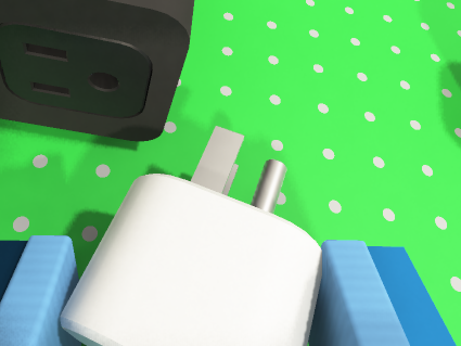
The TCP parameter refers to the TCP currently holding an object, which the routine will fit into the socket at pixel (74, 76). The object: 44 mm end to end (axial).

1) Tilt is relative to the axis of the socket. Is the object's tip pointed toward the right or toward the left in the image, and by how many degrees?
Toward the right, 18°
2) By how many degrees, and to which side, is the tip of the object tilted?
18° to the right
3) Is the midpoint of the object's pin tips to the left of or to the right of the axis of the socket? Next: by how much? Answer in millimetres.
right, 38.4 mm
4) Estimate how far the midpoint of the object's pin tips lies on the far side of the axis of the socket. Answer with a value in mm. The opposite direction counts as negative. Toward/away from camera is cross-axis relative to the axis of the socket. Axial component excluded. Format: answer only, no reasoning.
12.3
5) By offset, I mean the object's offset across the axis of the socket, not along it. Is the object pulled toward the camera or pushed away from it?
pushed
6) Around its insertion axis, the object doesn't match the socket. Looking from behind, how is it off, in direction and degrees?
Counter-clockwise by 12°
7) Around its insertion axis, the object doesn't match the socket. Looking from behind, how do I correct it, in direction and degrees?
Clockwise by 12°
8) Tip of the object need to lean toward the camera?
Yes
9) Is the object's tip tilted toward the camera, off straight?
No.
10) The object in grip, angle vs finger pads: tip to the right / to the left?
right
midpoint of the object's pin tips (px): [250, 154]
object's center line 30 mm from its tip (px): [198, 292]
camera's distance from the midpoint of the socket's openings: 8.7 cm
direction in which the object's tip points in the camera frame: [0.39, -0.72, 0.58]
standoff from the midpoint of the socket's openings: 5.8 mm
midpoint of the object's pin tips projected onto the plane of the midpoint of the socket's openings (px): [250, 131]
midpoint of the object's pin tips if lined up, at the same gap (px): [67, 101]
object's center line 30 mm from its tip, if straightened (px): [249, 308]
